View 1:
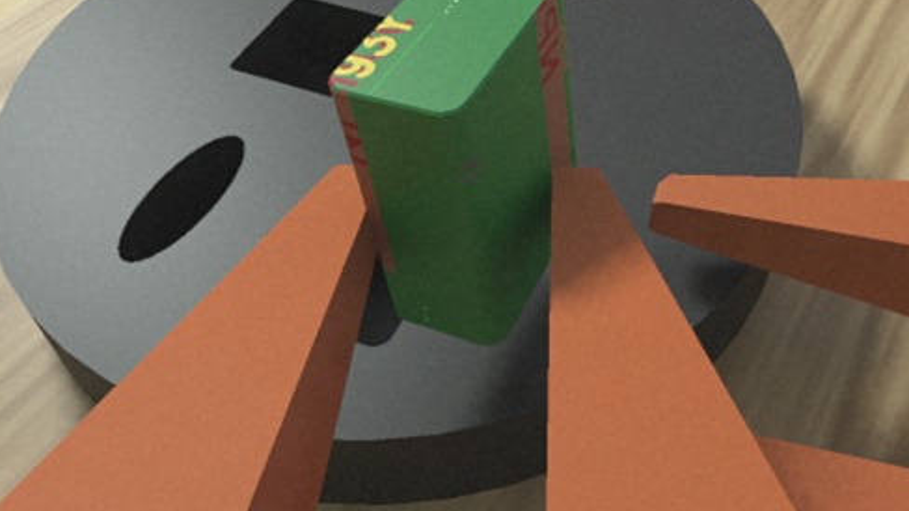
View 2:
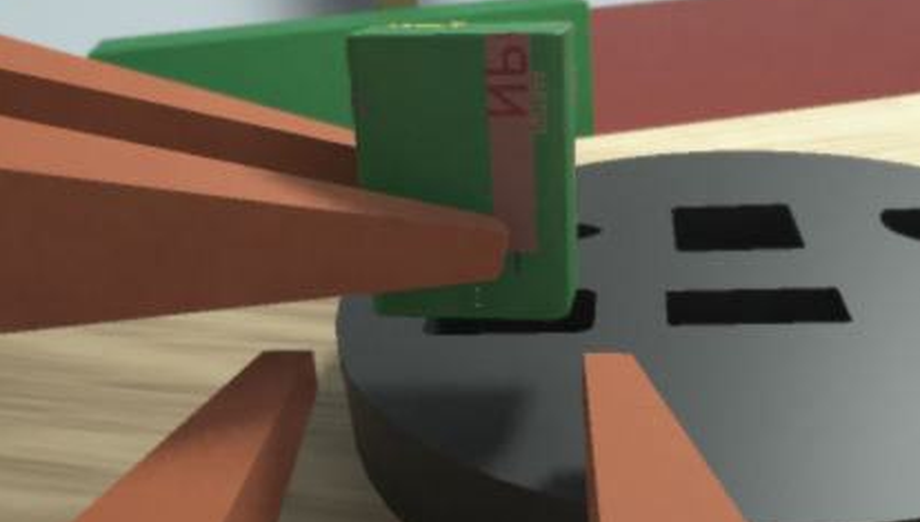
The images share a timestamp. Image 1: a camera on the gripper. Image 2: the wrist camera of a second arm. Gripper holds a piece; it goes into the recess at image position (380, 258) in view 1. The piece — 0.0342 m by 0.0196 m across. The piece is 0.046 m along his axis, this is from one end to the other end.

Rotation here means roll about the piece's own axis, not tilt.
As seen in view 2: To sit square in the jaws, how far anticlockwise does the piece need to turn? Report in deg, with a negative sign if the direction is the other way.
23
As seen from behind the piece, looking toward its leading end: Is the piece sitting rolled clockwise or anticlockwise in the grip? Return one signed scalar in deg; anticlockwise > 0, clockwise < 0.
-23
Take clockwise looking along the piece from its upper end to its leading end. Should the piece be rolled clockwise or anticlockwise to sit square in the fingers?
anticlockwise
